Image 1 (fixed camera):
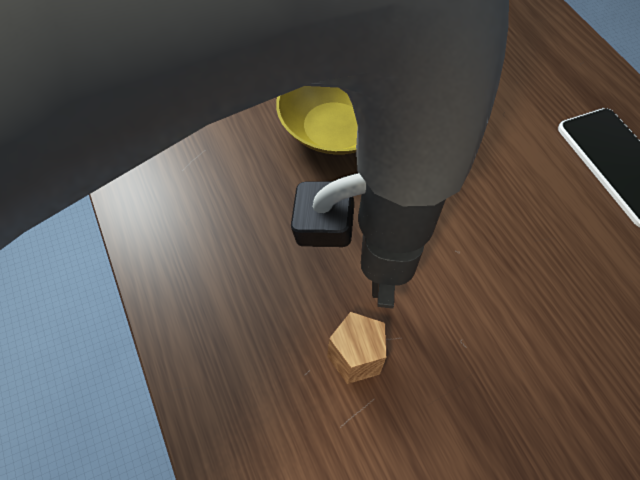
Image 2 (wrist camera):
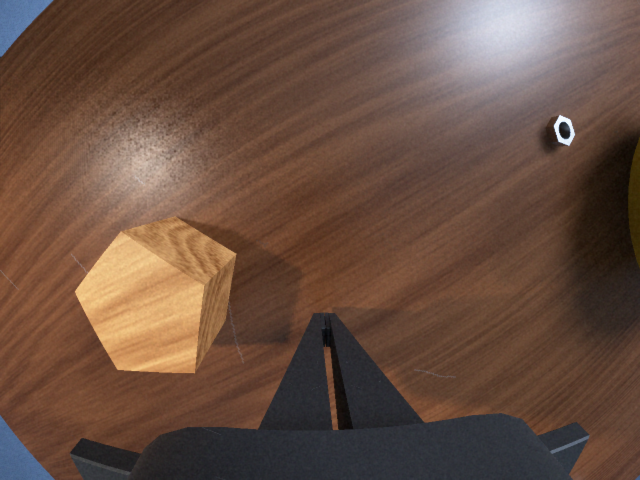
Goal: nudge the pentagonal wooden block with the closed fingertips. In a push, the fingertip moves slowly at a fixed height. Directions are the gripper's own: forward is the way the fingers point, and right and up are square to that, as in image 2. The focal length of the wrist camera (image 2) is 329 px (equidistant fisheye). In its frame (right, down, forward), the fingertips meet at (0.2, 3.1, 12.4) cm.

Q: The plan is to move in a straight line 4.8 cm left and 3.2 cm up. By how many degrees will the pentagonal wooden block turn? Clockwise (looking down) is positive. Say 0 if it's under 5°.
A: -40
